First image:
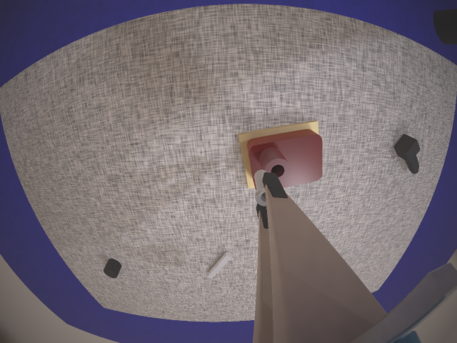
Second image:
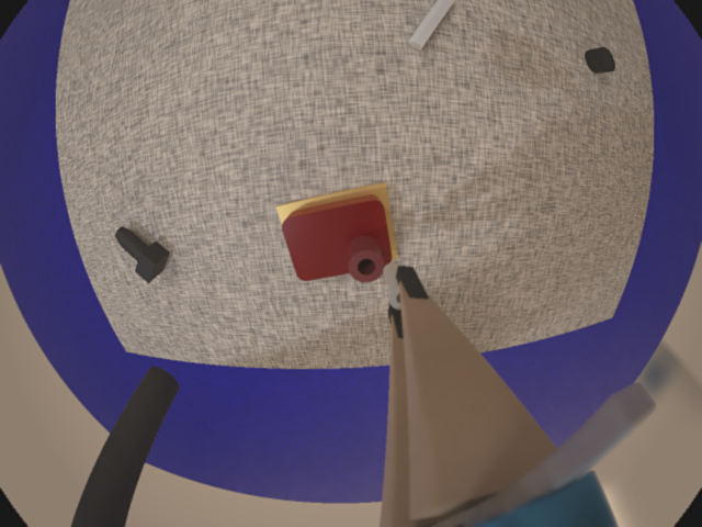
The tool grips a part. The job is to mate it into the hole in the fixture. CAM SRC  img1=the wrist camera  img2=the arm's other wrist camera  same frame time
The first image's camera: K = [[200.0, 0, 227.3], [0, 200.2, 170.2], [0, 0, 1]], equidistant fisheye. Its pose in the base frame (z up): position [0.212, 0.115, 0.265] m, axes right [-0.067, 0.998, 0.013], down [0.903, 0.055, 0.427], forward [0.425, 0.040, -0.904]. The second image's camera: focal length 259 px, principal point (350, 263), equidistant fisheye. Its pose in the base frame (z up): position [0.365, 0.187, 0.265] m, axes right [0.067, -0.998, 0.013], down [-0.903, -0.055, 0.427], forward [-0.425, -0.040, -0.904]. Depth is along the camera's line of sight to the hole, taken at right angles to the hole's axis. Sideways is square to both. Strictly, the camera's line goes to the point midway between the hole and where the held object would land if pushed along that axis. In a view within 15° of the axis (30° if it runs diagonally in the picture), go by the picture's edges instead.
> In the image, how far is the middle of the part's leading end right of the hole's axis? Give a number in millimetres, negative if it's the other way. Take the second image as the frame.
+16.6
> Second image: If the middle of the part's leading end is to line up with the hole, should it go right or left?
Left
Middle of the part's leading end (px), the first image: (261, 176)
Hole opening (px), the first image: (277, 171)
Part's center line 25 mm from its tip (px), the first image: (265, 190)
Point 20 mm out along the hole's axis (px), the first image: (283, 181)
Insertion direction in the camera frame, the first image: [-0.01, -0.43, 0.90]
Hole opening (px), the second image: (366, 267)
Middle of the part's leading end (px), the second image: (392, 271)
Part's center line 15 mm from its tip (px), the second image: (396, 281)
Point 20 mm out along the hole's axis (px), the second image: (368, 281)
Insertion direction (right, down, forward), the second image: [-0.01, -0.43, 0.90]
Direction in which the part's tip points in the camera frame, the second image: [-0.06, -0.42, 0.90]
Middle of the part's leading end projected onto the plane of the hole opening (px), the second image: (390, 265)
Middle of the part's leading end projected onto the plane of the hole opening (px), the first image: (259, 172)
